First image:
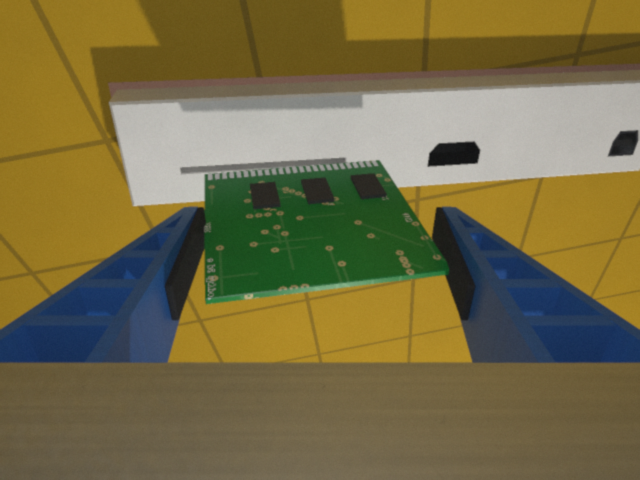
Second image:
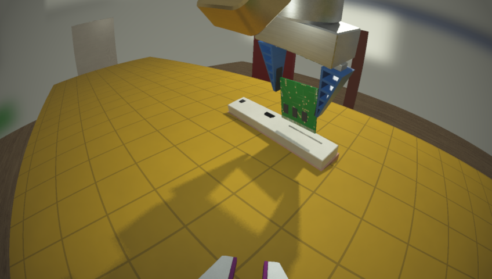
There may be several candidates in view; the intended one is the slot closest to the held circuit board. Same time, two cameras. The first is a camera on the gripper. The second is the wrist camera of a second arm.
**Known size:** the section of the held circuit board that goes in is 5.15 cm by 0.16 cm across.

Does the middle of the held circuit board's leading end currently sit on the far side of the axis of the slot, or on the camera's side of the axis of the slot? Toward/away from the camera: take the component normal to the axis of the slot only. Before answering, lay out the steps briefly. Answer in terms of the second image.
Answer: The second image: leading end at x=297, y=124, slot at x=304, y=134
The first image: leading end at x=294, y=168, slot at x=265, y=165
Let g be the gap along the axis, d the offset away from the second image's camera, and s the offset to the right in the second image
s ≈ -8.5 mm
In the second image it looks 10.4 mm out along the axis: 0.78 g + 0.63 d + 0.01 s = 10.4
In the first image it looks 8.3 mm across the axis (right is positive): 0.54 d - 0.84 s = 8.3
Solving: g = 11.7 mm, d = 2.1 mm
Answer: Far side
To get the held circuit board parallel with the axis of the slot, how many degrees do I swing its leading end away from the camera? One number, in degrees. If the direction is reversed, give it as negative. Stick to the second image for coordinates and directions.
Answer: 3
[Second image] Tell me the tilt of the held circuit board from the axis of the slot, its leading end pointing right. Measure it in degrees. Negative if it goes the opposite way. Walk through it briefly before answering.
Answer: Leading end at x=297, y=124
50 mm back along its center line: x=298, y=85
If it were straight, that would be at x=297, y=86
The difference has a component of 0.2 px right
At about 0.95 px/mm, that's 0.2 / 0.95 = 0.2 mm
Its tail end leans asin(0.2 / 50) = 0° that way
Answer: 0
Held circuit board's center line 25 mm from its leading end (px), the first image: x=309, y=213
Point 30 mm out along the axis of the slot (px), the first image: x=272, y=211
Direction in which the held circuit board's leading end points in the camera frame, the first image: [-0.19, -0.57, 0.80]
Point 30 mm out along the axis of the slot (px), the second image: x=305, y=113
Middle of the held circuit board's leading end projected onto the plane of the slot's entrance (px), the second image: x=297, y=132
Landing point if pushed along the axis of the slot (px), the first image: x=290, y=153
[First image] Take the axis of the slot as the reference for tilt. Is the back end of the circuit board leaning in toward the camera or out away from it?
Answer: away
